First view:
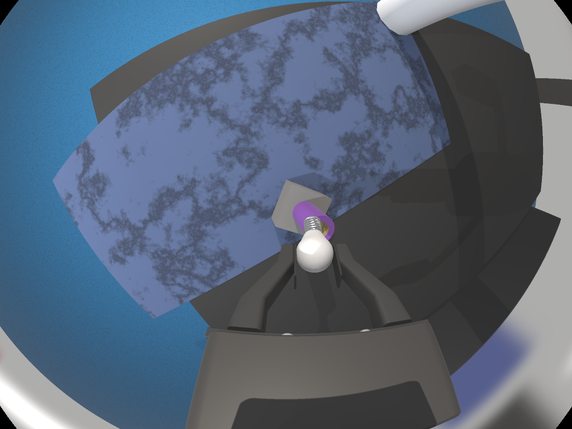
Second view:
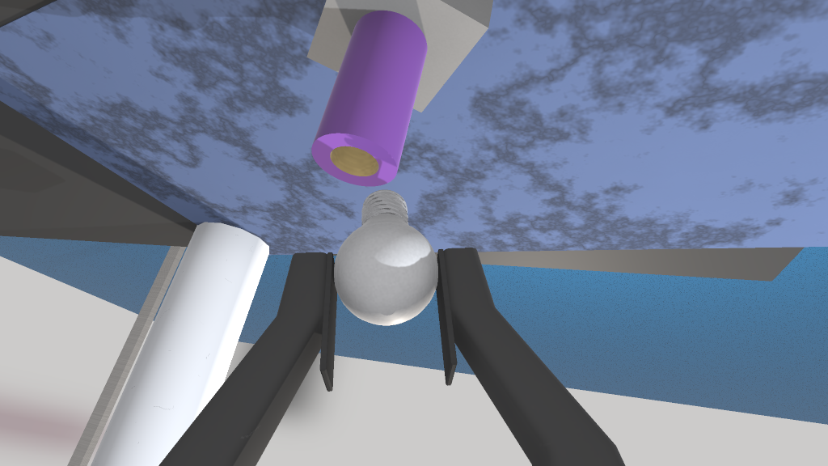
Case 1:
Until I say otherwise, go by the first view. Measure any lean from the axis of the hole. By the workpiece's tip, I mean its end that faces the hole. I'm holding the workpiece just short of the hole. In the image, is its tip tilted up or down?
Up
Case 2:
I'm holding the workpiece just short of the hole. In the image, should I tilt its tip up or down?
Down
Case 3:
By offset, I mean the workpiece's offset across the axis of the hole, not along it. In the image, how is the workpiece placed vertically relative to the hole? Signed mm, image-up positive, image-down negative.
+11 mm
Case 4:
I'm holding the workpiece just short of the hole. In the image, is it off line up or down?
up
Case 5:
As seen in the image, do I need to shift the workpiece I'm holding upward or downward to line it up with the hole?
downward
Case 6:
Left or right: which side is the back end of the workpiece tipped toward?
Left
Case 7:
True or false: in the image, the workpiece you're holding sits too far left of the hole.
True
